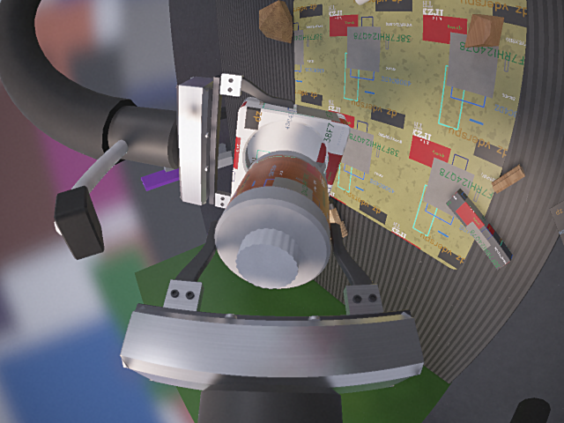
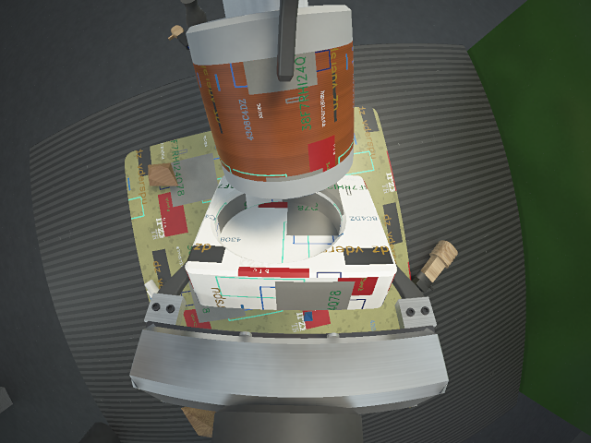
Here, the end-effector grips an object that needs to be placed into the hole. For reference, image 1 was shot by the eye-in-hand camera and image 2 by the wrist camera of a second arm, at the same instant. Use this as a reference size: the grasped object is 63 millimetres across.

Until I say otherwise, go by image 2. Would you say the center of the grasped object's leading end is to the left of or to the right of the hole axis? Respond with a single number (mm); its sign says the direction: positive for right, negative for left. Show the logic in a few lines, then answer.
Leading end at [288, 160], hole at [278, 213]
Gap along the axis ≈ 31.4 mm
Pushed straight in, it lands at [288, 211]
Its miss has a component of 10.0 px right
Scale that way ≈ 1.82 px/mm
Offset = 10.0 / 1.82 = 5.5 mm
Answer: 5.5
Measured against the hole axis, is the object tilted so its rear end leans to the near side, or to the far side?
Near side
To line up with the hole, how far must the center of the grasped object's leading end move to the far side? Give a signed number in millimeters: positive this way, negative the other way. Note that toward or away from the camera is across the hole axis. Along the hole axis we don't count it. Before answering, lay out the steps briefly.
Image 2: leading end at [288, 160], hole at [278, 213]
Image 1: leading end at [285, 189], hole at [286, 161]
Let g be the gap along the axis, d the offset away from image 2's camera, and s the offset to the right in image 2
s ≈ 5.5 mm
In image 2 it looks 25.7 mm out along the axis: 0.8 g + 0.6 d - 0.01 s = 25.7
In image 1 it looks 0.6 mm across the axis (right is positive): 1.0 d - 0.09 s = 0.6
Solving: g = 31.4 mm, d = 1.1 mm
Answer: -1.1
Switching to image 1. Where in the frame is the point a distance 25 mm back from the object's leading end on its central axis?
[281, 206]
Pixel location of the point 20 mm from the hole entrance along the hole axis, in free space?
[285, 174]
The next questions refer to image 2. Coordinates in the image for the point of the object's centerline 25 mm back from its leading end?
[281, 113]
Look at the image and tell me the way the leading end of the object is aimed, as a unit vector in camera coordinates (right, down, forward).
[0.11, 0.73, 0.68]
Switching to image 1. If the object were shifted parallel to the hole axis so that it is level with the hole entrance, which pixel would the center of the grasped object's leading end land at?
[286, 167]
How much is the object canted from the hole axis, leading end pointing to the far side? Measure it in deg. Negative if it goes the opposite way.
7
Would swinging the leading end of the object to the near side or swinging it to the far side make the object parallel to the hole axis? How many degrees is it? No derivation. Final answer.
7 degrees to the near side
